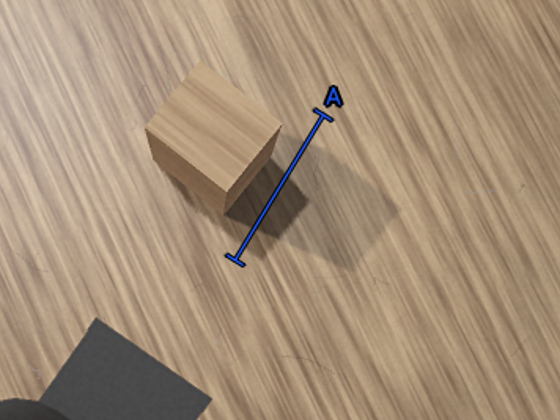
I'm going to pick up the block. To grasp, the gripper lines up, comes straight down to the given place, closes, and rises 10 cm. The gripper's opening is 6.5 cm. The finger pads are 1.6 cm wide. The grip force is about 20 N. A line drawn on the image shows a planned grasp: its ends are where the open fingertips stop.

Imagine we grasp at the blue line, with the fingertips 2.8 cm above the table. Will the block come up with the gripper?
No.
